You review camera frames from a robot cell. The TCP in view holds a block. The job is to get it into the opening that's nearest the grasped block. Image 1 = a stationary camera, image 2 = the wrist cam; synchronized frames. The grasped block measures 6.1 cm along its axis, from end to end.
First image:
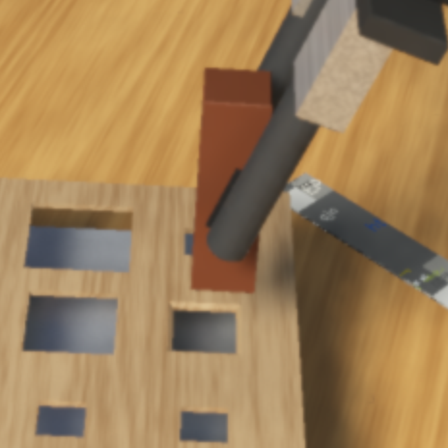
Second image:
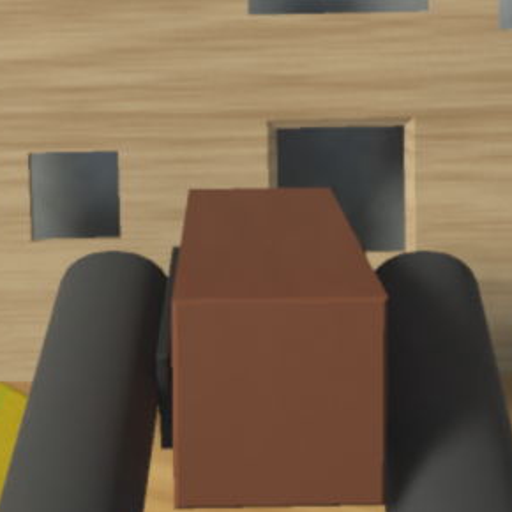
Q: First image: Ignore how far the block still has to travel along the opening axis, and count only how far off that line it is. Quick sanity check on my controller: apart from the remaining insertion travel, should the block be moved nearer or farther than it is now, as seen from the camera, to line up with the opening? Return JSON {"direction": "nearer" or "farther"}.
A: {"direction": "farther"}

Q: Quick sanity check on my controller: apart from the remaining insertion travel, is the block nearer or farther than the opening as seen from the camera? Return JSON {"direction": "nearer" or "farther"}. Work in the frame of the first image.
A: {"direction": "nearer"}

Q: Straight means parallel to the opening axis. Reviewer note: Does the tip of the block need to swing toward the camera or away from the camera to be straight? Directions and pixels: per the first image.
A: The tip needs to swing 2.7° away from the camera.

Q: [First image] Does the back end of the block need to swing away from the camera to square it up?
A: No

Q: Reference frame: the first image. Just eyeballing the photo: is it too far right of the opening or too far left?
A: It's too far right.

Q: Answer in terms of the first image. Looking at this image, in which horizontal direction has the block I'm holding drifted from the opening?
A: To the right.
